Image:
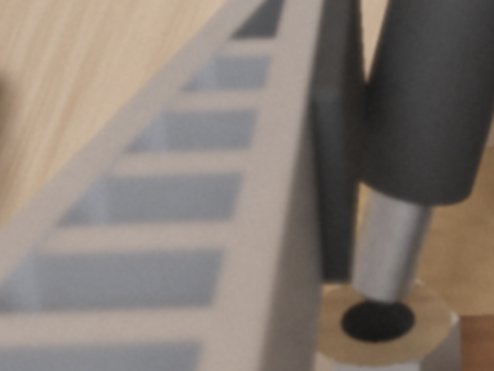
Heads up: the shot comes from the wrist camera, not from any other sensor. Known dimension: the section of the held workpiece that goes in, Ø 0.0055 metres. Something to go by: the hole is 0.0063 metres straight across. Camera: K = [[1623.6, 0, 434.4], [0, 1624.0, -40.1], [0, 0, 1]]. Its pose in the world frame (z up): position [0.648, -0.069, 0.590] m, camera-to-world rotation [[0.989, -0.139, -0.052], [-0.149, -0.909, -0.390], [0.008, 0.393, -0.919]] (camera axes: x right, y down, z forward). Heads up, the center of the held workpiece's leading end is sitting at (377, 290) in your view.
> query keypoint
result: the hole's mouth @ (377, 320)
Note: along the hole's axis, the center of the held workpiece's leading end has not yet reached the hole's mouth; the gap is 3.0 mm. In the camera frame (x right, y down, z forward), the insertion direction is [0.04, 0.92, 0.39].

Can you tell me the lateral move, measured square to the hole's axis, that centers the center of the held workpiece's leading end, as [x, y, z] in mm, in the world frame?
[-0.1, 0.0, 0.0]

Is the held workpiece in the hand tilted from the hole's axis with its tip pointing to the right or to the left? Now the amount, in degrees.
left, 17°

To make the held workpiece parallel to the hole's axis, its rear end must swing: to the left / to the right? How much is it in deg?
left, 17°

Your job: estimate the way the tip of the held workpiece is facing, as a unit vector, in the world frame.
[-0.39, -0.92, 0.06]

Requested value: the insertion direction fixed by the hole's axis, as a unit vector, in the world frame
[-0.11, -0.99, 0.00]

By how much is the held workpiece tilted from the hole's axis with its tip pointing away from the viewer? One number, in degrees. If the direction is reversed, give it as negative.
-3

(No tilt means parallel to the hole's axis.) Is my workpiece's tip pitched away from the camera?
No.

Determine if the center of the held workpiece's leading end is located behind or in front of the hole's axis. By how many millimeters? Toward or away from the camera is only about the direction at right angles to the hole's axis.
0.0 mm

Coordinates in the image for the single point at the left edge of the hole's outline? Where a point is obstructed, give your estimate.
(339, 323)

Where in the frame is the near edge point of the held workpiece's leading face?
(378, 303)

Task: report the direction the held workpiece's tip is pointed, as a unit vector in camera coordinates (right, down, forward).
[-0.25, 0.91, 0.32]

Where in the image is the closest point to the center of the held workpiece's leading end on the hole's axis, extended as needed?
(376, 290)

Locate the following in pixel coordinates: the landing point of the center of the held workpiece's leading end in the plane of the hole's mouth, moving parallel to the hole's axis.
(379, 320)

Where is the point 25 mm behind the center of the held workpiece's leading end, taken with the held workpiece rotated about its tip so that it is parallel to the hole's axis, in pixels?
(360, 12)
